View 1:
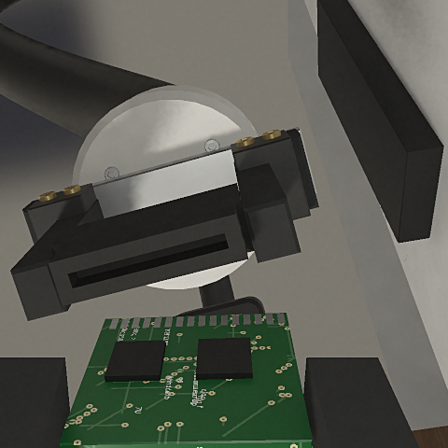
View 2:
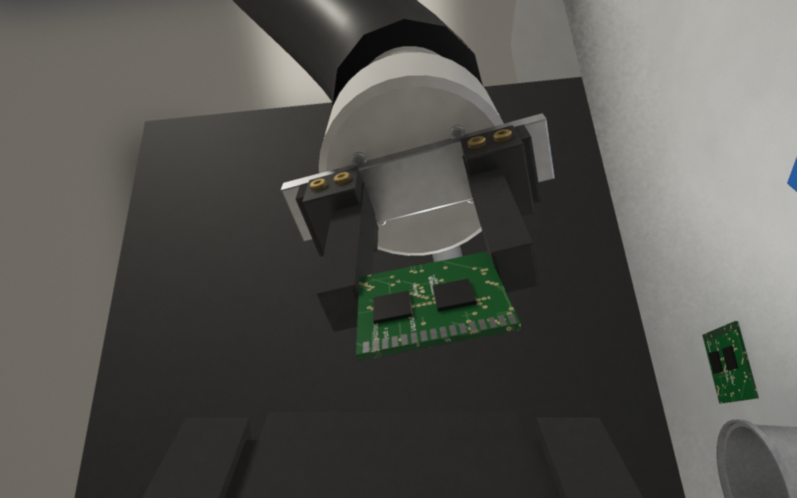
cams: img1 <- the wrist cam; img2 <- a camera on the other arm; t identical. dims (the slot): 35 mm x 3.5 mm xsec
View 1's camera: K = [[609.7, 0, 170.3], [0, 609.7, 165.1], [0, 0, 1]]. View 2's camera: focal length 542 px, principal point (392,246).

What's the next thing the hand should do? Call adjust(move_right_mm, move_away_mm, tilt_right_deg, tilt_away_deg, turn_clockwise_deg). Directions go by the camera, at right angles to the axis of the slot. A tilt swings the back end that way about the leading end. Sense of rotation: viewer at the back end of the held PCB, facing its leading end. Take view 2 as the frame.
adjust(-9.6, 6.5, 2, 4, -12)
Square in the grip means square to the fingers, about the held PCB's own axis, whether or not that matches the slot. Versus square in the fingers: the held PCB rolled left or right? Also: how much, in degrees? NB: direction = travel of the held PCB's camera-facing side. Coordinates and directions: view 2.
Right, 4°
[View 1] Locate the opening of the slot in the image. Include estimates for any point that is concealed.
(147,261)
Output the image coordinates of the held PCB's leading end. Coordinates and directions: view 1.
(194,319)
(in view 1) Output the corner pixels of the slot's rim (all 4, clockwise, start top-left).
(67,273), (224,233), (228,248), (72,288)
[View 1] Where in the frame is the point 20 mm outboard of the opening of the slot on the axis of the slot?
(135,298)
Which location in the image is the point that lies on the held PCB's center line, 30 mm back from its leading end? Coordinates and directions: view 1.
(184,428)
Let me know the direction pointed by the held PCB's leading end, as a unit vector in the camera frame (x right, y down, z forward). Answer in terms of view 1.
[0.08, -0.25, 0.96]
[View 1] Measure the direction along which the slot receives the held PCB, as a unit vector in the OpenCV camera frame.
[0.07, -0.18, 0.98]
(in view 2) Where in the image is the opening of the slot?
(392,436)
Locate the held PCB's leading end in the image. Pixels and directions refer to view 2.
(438,342)
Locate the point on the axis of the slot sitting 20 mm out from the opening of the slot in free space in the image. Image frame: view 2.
(392,369)
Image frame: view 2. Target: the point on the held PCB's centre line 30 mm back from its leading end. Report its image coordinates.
(424,273)
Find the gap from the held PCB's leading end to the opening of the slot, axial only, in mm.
18.6 mm
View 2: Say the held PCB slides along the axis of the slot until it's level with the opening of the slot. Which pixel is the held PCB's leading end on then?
(447,401)
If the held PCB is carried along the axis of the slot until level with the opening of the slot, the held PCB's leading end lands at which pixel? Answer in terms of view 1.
(197,281)
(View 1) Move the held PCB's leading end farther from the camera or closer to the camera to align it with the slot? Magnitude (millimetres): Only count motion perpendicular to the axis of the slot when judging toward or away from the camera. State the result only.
Closer, 2.4 mm
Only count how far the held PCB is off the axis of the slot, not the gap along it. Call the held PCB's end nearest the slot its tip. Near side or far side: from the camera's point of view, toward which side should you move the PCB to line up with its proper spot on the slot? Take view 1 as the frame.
Near side
